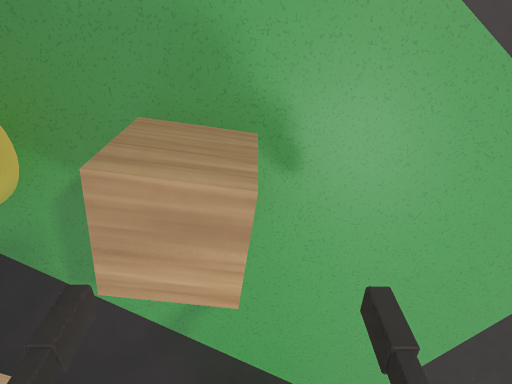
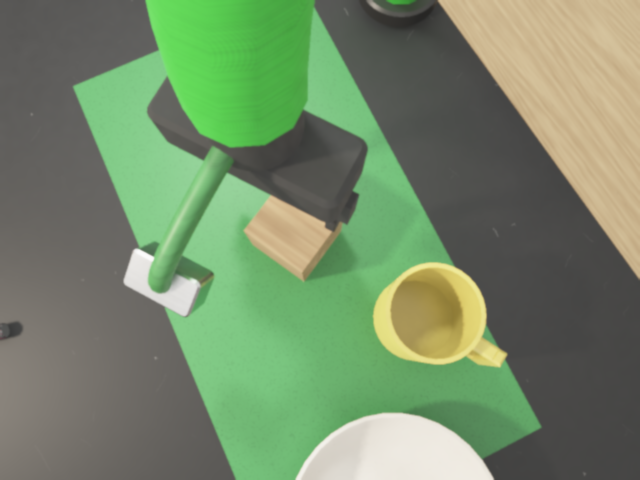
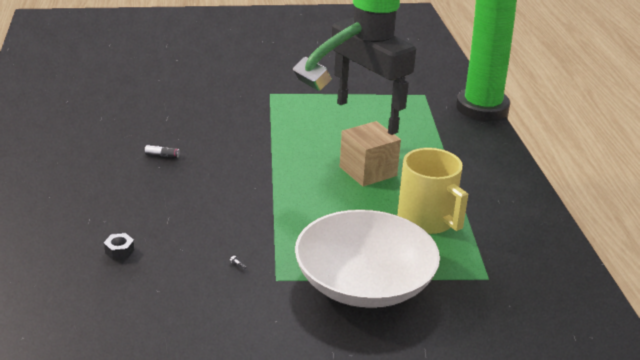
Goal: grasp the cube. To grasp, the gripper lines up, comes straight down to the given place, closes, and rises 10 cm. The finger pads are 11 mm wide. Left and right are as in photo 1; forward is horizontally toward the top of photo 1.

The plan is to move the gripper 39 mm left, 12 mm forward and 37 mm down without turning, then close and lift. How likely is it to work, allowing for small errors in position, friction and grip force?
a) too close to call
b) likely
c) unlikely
b
